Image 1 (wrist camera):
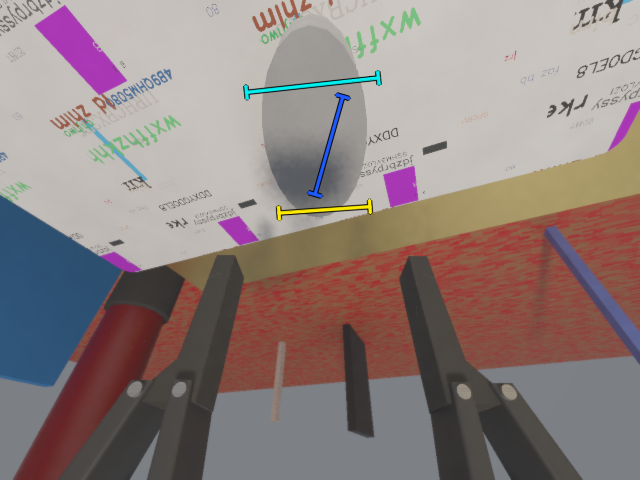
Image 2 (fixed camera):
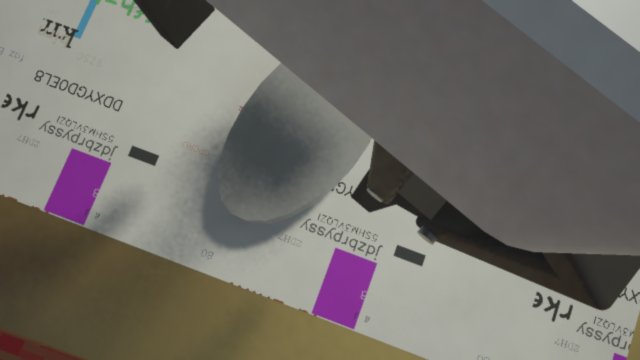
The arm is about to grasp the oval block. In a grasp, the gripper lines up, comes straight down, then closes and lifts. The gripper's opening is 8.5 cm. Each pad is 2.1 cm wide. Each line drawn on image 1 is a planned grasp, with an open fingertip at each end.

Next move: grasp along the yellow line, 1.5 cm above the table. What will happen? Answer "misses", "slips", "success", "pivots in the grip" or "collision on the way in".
slips
